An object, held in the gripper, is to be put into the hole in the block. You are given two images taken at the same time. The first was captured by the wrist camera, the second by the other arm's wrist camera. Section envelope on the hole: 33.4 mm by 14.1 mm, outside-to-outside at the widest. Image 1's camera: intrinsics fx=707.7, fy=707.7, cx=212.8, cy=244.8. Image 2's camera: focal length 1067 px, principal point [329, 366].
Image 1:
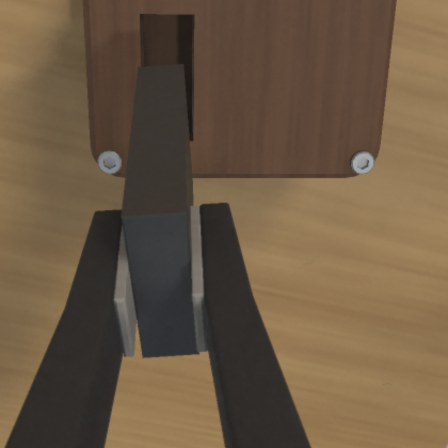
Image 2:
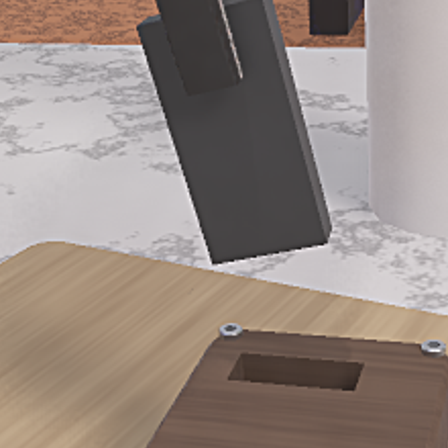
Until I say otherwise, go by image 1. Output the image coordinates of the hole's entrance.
[167, 80]
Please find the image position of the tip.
[166, 126]
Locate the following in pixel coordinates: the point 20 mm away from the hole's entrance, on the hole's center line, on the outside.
[166, 94]
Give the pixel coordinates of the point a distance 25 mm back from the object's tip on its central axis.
[165, 184]
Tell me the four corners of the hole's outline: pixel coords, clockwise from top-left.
[139, 13], [194, 14], [193, 141], [142, 141]
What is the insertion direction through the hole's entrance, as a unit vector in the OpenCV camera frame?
[-0.05, -0.39, 0.92]
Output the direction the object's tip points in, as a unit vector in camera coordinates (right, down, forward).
[-0.04, -0.59, 0.81]
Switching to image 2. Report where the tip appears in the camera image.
[272, 247]
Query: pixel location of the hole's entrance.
[296, 371]
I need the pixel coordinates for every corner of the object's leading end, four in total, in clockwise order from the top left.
[221, 249], [332, 229], [327, 244], [212, 265]
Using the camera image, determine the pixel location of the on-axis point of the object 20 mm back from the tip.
[250, 169]
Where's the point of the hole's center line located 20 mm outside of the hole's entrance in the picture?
[292, 302]
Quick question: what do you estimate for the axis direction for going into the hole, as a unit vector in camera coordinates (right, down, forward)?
[0.03, 0.86, 0.51]
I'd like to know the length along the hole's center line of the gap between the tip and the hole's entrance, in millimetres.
35
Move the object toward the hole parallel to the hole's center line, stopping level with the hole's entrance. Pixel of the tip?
[279, 370]
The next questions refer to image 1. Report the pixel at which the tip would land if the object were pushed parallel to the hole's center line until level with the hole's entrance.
[168, 96]
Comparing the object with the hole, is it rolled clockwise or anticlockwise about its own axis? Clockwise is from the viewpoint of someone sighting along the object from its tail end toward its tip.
anticlockwise
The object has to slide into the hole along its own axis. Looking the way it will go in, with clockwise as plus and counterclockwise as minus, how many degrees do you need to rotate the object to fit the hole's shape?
+4.4°
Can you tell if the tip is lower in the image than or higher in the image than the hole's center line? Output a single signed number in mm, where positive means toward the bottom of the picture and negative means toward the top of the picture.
4
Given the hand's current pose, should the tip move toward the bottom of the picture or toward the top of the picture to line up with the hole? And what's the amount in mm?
4 mm up
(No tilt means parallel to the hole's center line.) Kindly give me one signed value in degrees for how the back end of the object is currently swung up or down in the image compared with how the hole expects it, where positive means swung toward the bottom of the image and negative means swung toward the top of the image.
+12.8°
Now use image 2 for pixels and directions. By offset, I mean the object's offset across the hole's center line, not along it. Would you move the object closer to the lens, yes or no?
Yes
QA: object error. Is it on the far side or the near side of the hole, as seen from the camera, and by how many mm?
Far side, 1 mm
